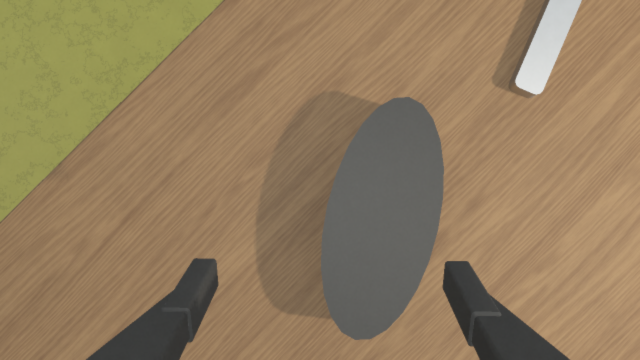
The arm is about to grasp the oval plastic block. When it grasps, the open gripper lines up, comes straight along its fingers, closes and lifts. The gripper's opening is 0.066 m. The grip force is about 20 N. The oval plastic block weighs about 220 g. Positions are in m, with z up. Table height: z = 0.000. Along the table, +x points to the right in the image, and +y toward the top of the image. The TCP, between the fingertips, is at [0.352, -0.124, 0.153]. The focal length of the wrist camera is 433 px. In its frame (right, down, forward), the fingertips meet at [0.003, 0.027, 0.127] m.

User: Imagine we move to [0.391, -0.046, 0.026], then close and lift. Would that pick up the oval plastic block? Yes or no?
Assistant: No
